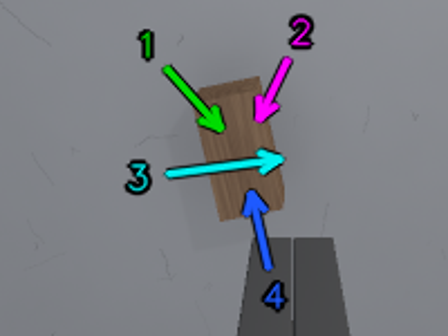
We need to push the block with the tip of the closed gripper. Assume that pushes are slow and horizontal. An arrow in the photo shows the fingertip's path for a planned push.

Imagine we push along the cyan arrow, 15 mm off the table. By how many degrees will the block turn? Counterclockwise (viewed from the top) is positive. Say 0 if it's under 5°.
57
